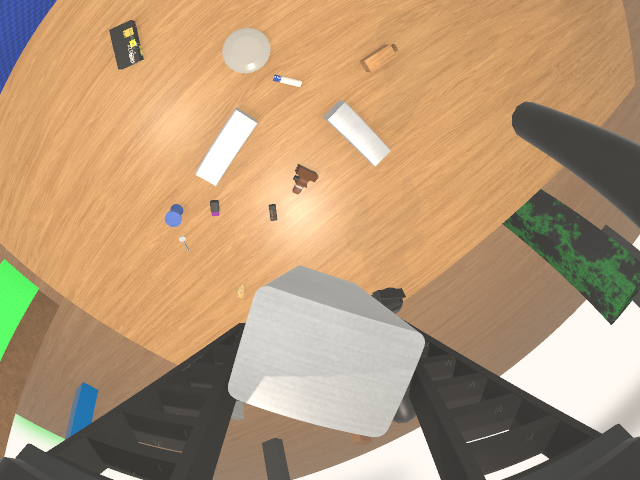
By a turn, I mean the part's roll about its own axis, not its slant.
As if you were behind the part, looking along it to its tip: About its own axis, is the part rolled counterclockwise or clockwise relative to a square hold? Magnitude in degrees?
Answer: clockwise, 20 degrees
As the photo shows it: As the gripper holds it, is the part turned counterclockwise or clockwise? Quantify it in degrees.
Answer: clockwise, 20 degrees
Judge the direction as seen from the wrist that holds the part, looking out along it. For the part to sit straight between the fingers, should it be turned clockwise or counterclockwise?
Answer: counterclockwise
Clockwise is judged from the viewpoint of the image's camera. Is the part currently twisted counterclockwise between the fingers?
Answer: no
